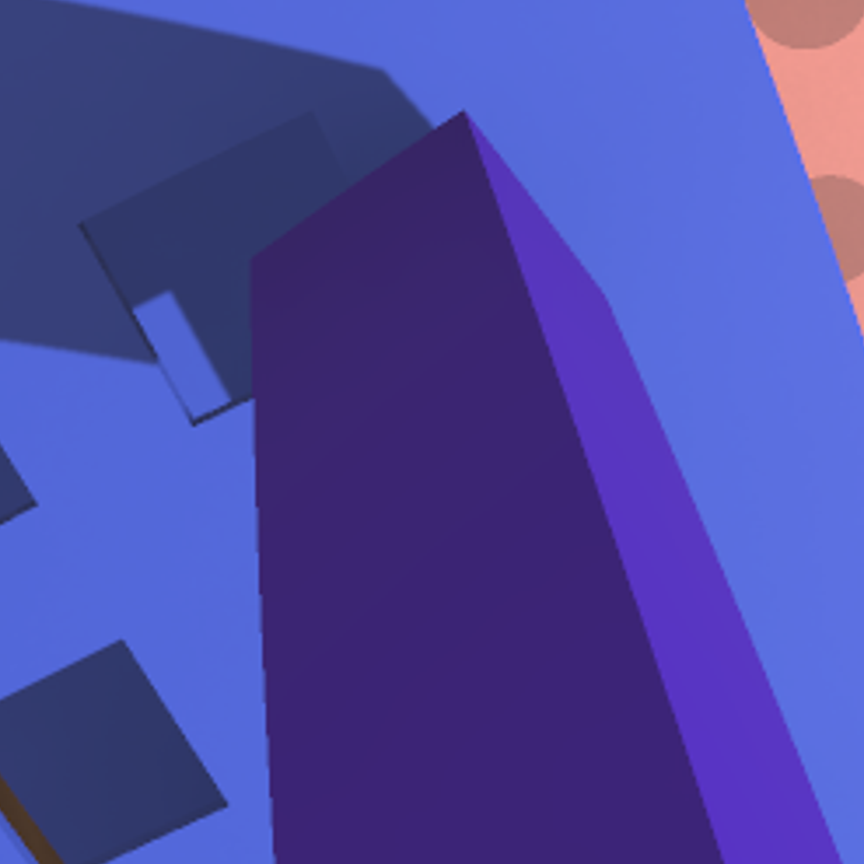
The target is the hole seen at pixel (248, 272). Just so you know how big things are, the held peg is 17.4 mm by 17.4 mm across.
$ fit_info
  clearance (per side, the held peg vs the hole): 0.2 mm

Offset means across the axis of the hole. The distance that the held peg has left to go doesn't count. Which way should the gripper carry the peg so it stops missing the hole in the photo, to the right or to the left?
It should carry it to the left.
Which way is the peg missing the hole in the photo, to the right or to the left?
It's missing it to the right.
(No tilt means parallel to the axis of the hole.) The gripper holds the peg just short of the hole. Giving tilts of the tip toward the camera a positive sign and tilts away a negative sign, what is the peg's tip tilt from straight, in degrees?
+5°
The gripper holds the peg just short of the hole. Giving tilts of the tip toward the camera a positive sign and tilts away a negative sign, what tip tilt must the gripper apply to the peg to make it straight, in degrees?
-5°
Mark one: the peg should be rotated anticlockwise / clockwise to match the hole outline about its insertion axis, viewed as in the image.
clockwise
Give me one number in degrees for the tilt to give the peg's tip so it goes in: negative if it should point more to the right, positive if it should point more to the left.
-3°
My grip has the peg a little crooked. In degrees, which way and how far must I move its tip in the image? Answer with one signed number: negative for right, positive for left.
-3°
